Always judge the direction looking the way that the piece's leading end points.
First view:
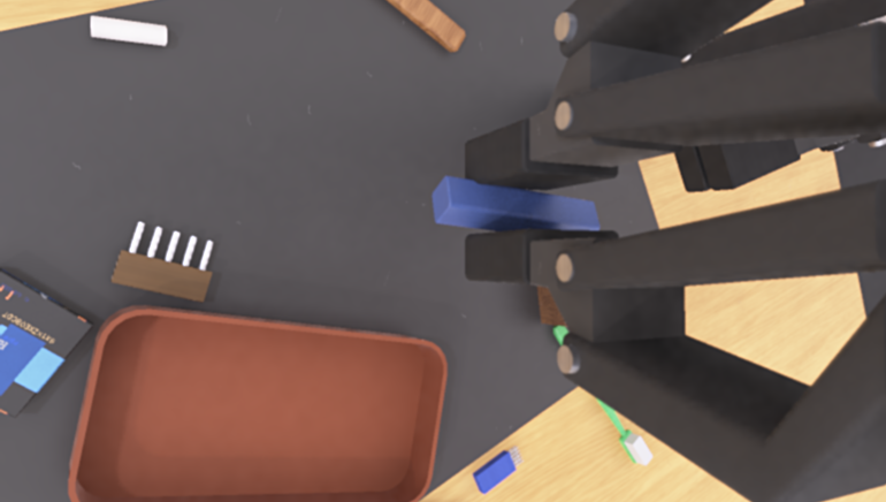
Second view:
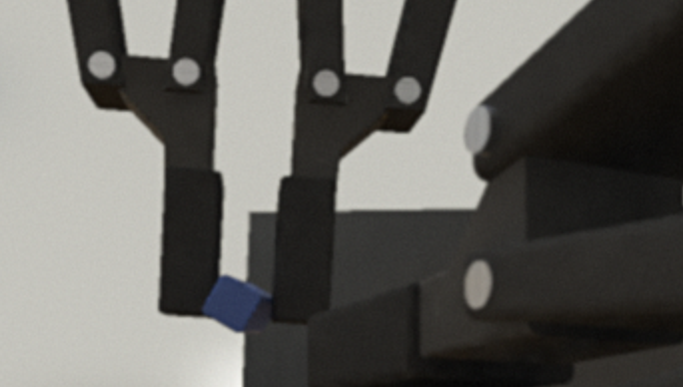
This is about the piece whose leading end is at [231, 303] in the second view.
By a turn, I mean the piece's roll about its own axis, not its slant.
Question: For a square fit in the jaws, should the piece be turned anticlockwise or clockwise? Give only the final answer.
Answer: clockwise
